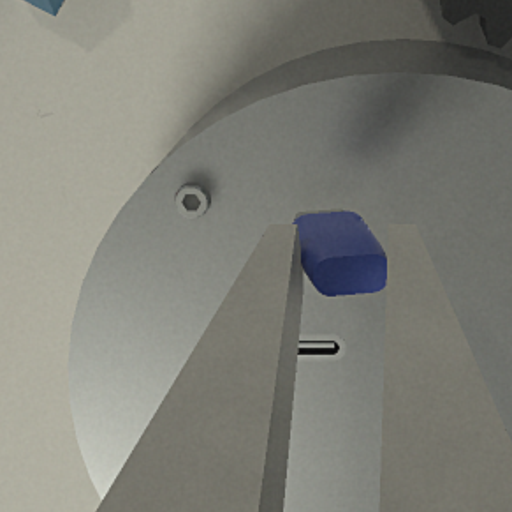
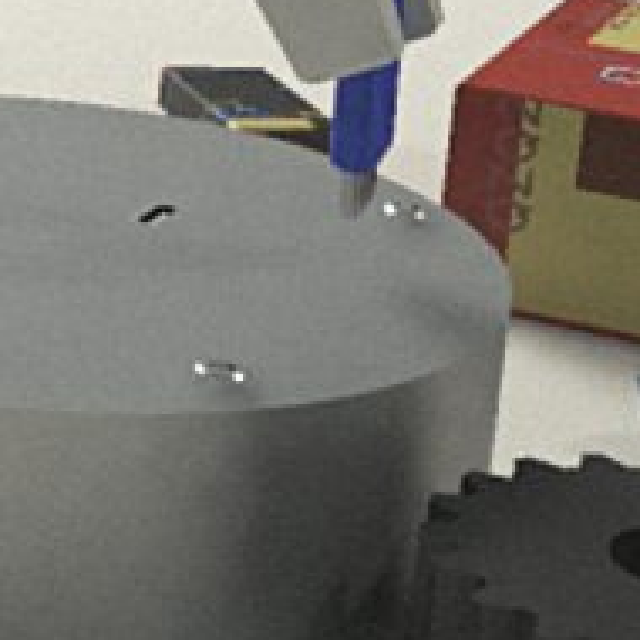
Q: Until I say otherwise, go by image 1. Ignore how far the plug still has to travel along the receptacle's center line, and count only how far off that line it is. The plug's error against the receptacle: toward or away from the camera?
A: Toward
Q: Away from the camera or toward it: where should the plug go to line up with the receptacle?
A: Away from it
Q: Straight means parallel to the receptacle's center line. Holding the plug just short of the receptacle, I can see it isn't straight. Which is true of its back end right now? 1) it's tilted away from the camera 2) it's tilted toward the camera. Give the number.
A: 2
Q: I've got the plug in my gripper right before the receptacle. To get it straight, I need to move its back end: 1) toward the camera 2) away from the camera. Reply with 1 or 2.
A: 2
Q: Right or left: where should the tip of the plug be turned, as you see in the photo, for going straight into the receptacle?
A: right
